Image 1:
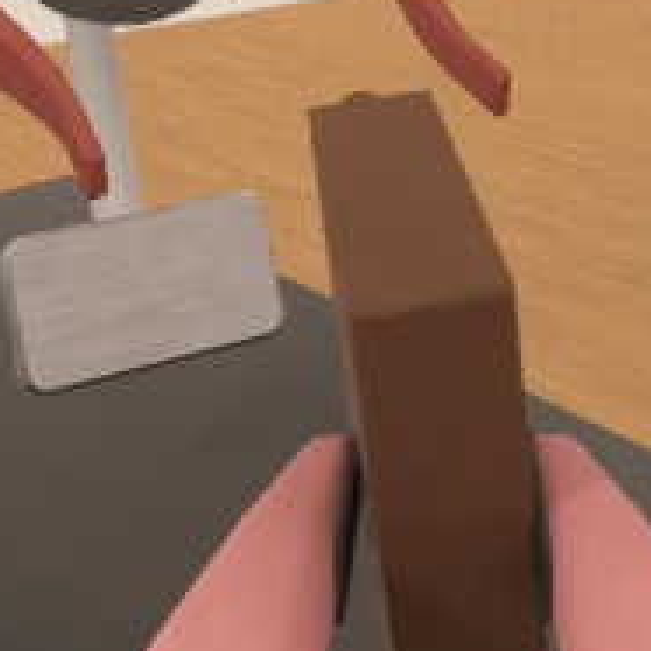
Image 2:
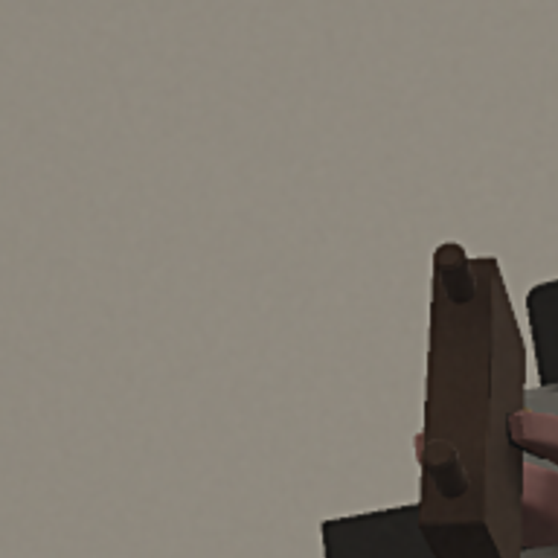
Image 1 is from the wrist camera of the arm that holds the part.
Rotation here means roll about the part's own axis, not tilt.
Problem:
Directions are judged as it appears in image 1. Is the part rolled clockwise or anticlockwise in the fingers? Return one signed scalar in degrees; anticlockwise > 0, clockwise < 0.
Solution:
+5.3
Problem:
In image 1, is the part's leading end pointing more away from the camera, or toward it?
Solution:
away
